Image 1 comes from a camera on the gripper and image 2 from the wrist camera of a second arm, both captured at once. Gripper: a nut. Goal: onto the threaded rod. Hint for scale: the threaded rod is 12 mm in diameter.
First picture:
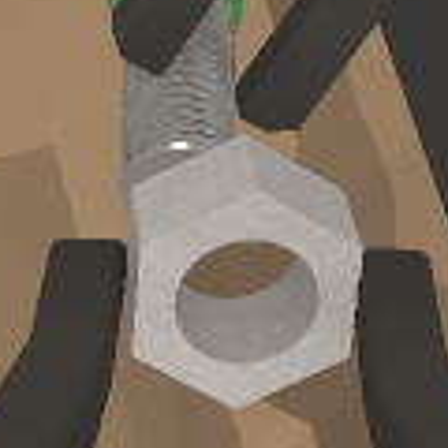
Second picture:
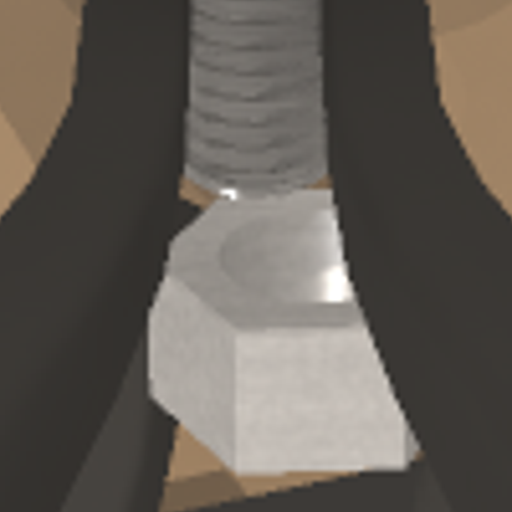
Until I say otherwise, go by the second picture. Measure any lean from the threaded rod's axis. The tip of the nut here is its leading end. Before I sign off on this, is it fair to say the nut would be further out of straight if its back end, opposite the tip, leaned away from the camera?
No
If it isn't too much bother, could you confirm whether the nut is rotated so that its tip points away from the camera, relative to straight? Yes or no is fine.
Yes
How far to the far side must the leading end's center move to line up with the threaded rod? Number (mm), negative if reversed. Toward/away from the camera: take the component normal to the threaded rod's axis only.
2
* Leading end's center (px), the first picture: [232, 239]
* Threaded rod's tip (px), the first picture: [181, 195]
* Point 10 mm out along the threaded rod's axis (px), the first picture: [183, 264]
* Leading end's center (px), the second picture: [310, 254]
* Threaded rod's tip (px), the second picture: [254, 150]
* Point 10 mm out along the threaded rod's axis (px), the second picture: [254, 271]
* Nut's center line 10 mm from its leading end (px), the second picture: [310, 387]
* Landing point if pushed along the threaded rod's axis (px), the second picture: [311, 172]
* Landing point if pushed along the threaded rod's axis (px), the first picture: [229, 194]
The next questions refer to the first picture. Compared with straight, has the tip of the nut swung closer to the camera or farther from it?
farther
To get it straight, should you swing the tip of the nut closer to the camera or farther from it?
closer
